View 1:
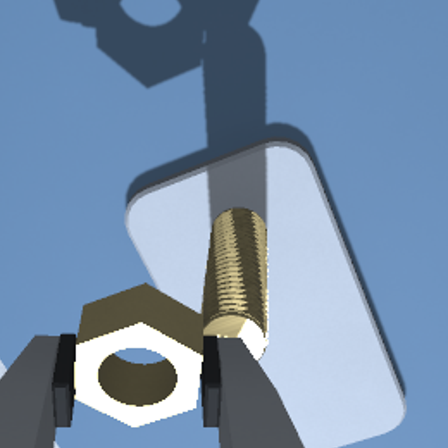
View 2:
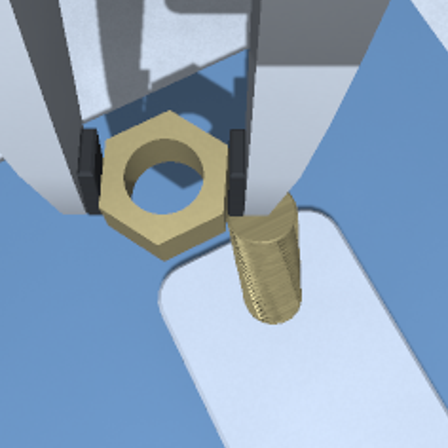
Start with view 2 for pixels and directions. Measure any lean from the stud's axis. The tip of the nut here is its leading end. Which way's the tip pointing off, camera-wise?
Away from the camera.
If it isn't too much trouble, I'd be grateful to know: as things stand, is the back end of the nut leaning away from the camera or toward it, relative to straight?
Toward
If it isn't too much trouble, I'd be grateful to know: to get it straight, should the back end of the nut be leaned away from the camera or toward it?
Away
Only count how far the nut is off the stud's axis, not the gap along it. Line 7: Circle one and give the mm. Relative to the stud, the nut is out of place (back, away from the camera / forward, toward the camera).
Back, away from the camera, 5.1 mm
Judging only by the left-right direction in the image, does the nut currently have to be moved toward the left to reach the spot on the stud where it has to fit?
No
